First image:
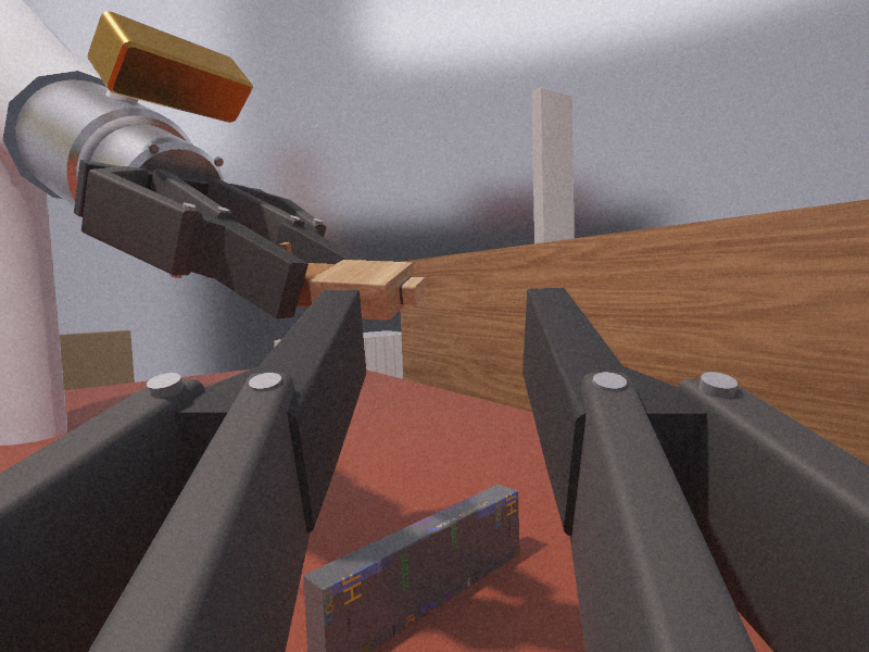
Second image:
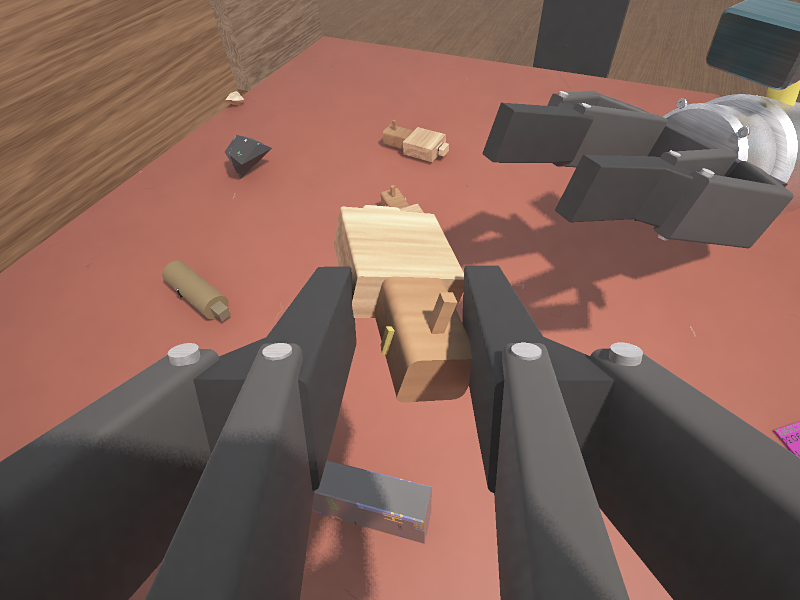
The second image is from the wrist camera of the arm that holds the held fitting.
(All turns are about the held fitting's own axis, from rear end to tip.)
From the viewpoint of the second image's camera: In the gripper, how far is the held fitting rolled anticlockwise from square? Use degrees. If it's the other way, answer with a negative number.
-16
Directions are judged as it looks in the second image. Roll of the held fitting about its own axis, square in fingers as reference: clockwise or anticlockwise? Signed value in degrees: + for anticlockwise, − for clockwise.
-16
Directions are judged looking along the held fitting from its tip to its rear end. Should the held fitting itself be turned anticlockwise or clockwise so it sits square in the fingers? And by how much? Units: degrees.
Clockwise, 16°
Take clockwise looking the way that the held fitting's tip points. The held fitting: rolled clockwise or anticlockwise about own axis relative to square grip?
Clockwise
